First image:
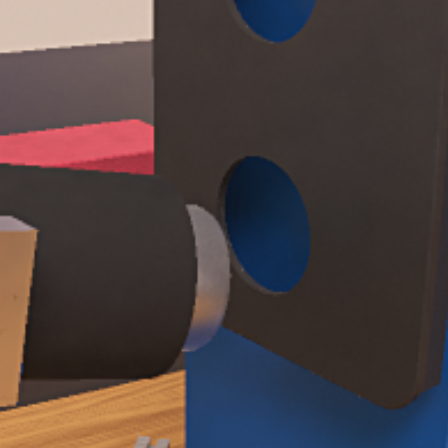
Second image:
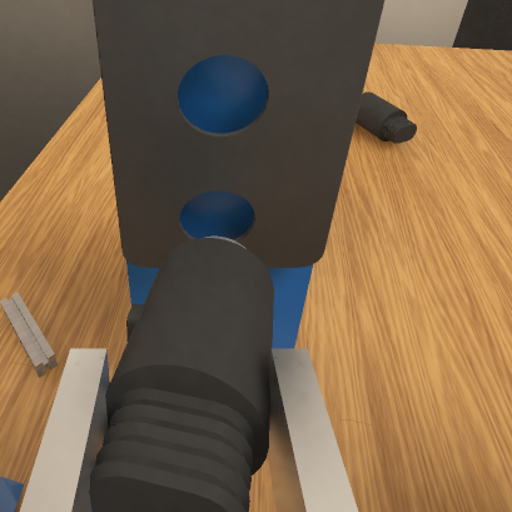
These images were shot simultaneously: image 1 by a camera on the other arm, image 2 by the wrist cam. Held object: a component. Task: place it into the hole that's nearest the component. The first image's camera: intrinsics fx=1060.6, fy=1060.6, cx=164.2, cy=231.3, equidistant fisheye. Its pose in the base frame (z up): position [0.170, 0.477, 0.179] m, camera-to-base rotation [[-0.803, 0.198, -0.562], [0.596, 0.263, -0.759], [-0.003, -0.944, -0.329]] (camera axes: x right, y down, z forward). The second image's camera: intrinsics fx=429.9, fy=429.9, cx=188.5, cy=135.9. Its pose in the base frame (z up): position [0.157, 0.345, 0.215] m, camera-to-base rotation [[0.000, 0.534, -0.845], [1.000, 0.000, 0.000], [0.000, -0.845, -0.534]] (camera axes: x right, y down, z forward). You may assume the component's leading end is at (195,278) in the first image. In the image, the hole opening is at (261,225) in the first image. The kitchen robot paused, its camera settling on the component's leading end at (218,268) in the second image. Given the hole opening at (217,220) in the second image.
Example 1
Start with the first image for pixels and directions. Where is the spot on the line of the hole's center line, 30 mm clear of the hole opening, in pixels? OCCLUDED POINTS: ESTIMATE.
(110,265)

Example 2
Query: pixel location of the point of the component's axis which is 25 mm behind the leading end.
(48,273)

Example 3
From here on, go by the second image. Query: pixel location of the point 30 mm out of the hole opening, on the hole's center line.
(223,303)

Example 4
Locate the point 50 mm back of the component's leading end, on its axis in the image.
(180,440)

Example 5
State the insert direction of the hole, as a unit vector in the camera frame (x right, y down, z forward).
[0.00, -0.53, 0.85]

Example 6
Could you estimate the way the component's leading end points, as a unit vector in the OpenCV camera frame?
[0.20, -0.35, 0.92]

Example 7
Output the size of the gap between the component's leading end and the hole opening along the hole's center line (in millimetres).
13.8 mm

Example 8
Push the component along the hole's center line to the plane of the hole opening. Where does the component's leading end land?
(216,234)

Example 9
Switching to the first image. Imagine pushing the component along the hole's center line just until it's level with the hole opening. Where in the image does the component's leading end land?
(260,259)

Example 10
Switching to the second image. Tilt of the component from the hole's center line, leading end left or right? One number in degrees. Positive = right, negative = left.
11

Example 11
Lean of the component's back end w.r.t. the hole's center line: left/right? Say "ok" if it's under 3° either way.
Left

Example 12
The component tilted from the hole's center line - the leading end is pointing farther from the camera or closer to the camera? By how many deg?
Farther, 13°

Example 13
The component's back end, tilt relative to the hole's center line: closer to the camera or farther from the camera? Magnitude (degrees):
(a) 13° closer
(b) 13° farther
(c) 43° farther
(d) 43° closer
a

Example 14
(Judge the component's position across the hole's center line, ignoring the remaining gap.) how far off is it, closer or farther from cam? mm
farther, 6.0 mm

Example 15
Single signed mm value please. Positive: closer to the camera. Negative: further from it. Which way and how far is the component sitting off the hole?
-6.0
